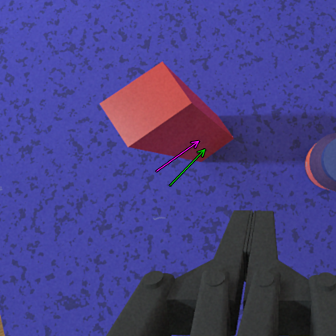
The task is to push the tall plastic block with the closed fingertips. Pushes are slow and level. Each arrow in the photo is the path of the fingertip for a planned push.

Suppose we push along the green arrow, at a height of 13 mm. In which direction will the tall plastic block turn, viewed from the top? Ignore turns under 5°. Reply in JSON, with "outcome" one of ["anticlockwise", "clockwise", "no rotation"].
{"outcome": "anticlockwise"}
